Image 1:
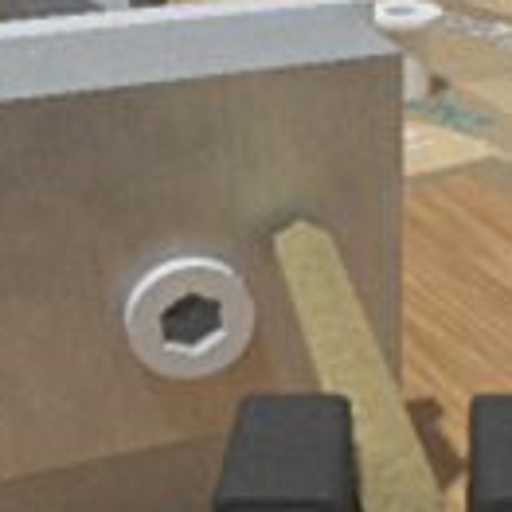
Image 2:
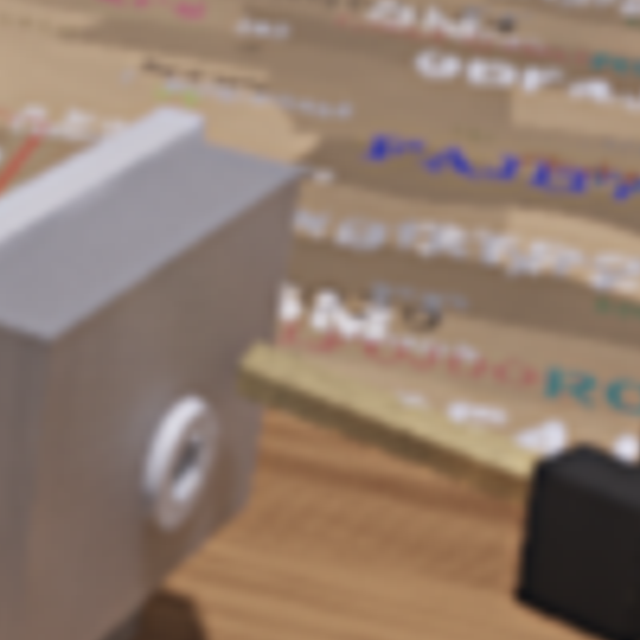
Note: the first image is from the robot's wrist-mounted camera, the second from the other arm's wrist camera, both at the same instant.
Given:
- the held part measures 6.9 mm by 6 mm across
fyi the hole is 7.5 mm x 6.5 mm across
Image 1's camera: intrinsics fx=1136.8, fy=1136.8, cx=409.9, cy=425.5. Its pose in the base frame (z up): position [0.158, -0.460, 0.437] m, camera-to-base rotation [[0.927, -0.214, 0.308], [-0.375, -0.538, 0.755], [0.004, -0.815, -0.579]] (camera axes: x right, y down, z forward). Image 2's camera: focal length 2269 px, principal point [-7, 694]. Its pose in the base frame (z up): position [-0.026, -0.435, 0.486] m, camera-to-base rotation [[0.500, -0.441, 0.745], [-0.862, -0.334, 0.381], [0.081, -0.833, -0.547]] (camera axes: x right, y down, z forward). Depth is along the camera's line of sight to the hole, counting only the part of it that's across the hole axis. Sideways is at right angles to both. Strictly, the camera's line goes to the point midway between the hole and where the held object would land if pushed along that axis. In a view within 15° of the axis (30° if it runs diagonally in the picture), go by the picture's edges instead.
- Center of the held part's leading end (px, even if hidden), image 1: [301, 247]
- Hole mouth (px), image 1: [192, 323]
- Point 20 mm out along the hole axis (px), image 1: [241, 422]
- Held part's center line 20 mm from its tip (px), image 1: [336, 341]
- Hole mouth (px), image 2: [187, 467]
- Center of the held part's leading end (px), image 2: [249, 370]
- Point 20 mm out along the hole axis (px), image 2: [360, 524]
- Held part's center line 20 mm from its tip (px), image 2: [409, 431]
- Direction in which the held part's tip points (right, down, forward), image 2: [-0.78, -0.39, 0.48]
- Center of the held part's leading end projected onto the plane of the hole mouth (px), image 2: [245, 368]
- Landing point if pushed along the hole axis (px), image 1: [299, 245]
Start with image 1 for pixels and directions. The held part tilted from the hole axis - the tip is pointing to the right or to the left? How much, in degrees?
7 degrees right
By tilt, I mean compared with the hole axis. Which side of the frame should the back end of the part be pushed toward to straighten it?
Right
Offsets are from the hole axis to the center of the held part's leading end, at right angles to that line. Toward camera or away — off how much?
2 mm toward the camera.
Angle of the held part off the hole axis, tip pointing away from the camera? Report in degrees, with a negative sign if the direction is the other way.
3
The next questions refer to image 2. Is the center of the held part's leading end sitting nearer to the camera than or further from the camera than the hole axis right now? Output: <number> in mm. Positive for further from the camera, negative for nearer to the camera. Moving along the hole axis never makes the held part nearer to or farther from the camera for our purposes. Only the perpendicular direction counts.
8
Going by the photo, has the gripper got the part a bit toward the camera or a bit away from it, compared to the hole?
A bit away from the camera, 8 mm.
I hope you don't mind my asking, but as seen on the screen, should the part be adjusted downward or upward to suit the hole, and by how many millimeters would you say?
Downward, 12 mm
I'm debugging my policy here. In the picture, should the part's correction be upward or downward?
Downward
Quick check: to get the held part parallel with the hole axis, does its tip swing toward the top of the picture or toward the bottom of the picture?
Down
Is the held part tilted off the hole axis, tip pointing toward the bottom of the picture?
No
